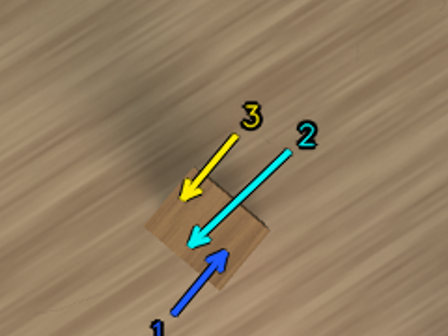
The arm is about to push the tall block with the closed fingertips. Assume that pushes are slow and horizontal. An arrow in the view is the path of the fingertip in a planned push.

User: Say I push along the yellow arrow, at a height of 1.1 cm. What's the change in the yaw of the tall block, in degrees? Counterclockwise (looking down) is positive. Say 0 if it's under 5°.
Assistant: 40
